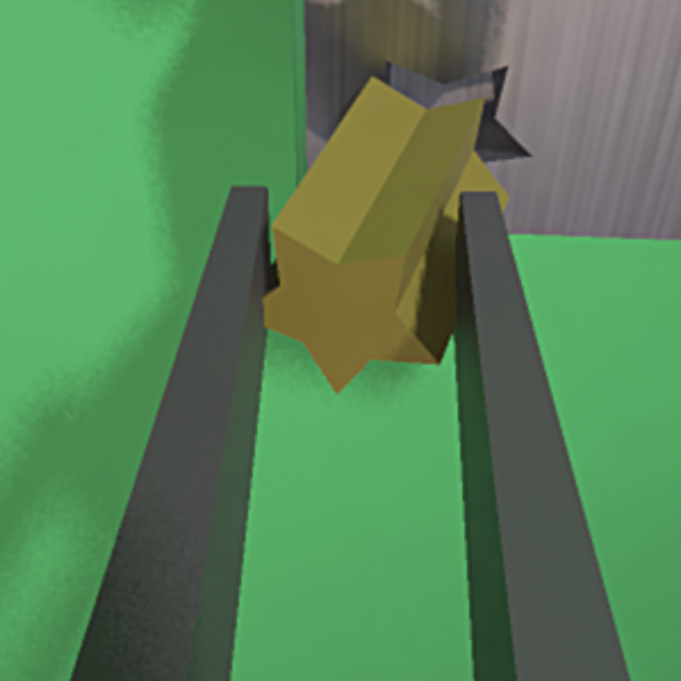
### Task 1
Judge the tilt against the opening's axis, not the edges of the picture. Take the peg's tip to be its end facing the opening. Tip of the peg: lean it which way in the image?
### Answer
Left
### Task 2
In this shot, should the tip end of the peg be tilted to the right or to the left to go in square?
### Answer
It should be tilted to the left.
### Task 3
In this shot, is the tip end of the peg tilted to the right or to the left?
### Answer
It's tilted to the right.
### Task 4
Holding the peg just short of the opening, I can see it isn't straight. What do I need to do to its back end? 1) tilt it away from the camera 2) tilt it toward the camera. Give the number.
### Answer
1
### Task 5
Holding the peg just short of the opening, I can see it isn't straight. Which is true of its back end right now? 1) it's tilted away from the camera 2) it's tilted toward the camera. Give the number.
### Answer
2
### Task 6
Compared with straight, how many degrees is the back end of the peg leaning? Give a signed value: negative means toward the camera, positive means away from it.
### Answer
-8°
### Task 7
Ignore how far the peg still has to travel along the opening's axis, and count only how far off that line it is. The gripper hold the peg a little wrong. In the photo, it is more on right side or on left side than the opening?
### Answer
Left side
